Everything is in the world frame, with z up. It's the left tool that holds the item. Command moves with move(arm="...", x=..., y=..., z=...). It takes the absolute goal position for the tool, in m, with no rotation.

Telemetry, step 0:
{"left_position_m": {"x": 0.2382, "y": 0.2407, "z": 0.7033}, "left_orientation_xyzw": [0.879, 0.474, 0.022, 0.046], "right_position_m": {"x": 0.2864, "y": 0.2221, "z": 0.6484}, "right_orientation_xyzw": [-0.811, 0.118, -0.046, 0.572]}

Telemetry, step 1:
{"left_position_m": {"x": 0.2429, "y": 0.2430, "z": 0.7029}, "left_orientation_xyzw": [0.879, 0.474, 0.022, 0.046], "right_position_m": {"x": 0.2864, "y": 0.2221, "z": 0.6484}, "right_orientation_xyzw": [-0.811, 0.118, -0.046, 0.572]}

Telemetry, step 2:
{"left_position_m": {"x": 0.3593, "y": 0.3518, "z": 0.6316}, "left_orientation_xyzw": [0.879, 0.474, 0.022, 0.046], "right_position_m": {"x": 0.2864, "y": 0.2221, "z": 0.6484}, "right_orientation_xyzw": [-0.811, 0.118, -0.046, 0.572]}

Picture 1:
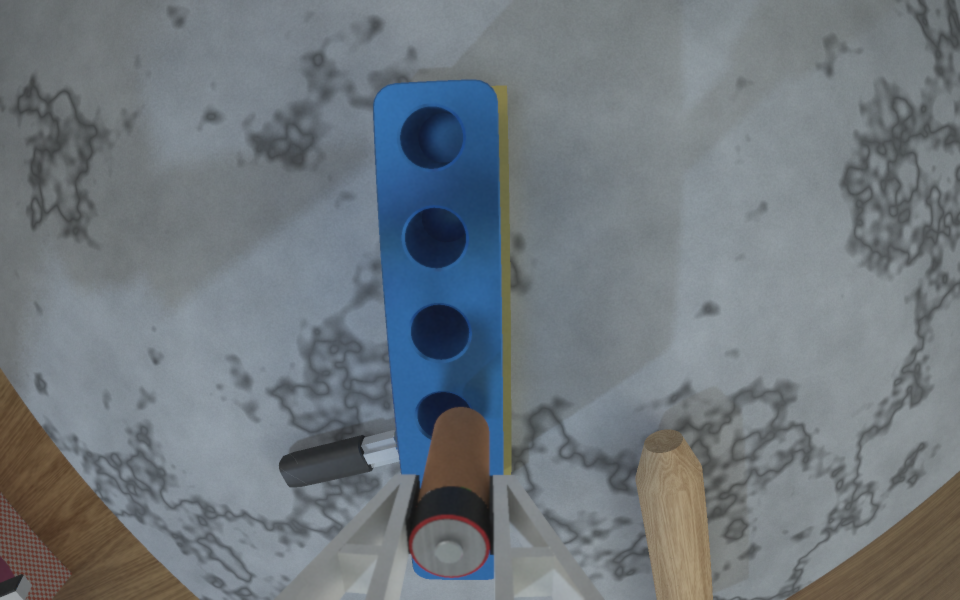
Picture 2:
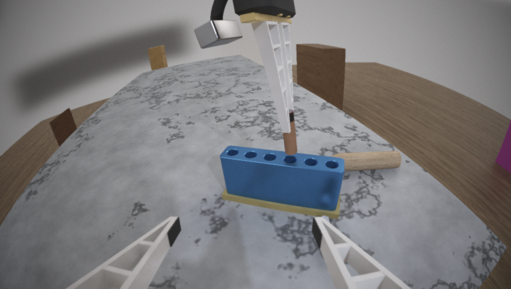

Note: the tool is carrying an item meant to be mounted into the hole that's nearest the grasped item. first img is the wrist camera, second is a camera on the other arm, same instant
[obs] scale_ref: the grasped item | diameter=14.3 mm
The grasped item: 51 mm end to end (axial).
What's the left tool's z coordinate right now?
0.6316

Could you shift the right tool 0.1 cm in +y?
move(arm="right", x=0.2864, y=0.2231, z=0.6484)
